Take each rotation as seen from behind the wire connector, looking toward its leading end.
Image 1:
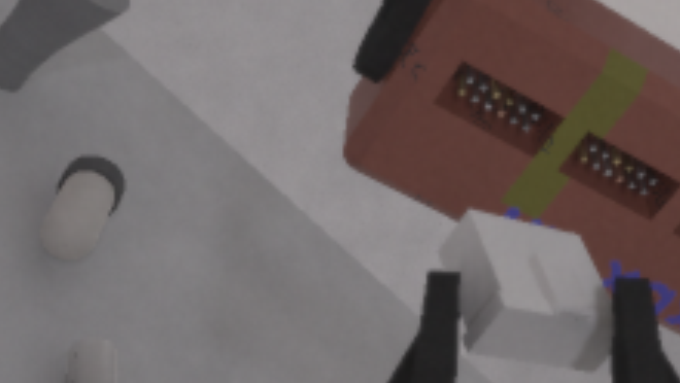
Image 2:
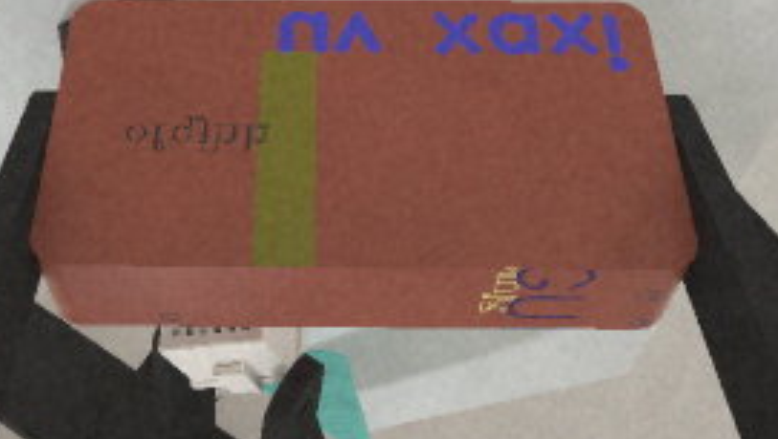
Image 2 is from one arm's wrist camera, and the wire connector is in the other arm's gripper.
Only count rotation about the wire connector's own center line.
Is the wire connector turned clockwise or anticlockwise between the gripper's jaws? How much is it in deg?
clockwise, 32°

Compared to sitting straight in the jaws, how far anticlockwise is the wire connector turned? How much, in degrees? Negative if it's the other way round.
-32
